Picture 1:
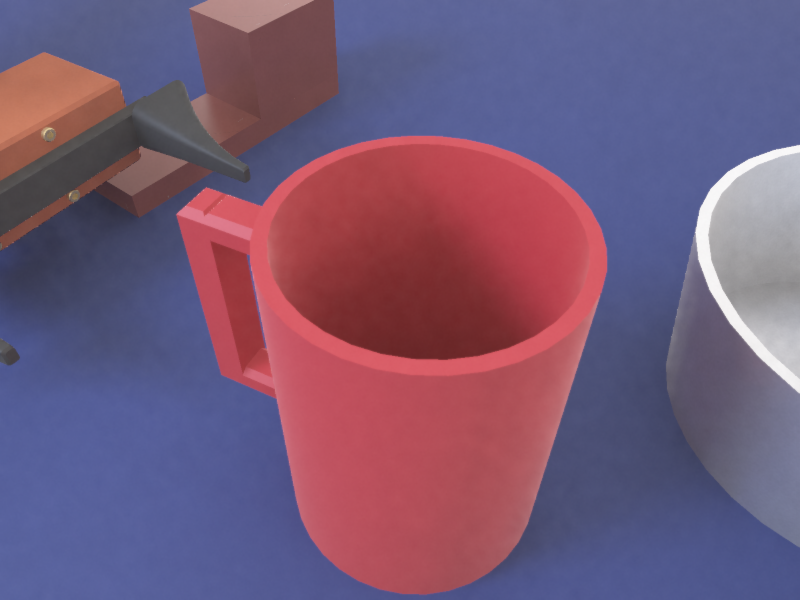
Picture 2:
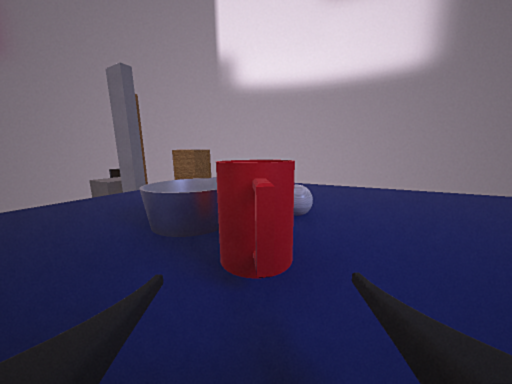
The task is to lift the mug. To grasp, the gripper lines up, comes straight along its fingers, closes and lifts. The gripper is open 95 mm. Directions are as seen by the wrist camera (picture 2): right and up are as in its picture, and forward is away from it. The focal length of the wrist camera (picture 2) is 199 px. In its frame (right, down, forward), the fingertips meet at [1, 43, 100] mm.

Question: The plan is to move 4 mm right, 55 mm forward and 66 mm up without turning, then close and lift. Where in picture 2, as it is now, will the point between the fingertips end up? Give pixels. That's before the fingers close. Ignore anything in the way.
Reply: [261, 163]

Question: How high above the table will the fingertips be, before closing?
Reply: 98 mm

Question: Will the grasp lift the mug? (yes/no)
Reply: no

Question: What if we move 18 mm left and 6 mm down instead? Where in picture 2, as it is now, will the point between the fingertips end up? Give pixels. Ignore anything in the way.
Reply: [222, 289]

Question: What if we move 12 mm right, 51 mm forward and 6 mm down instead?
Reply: [272, 257]

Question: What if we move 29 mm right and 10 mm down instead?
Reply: [314, 297]

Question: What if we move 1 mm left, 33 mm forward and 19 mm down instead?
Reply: [255, 286]
